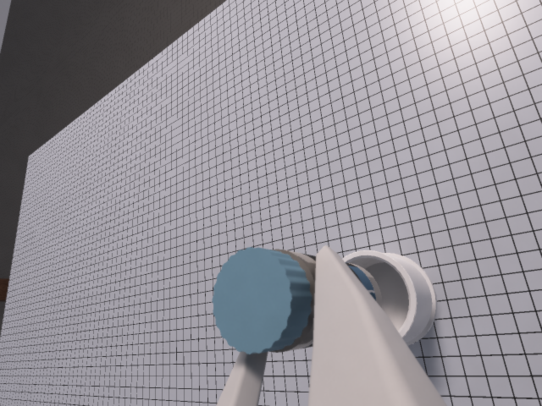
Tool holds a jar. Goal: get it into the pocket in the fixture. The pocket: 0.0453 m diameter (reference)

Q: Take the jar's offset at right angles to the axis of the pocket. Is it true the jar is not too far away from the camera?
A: Yes

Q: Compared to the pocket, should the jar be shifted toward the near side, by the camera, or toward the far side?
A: Toward the far side, 1.1 mm.

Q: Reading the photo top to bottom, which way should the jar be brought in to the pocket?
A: Toward the top

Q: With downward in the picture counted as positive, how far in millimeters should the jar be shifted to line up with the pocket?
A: -1.1 mm
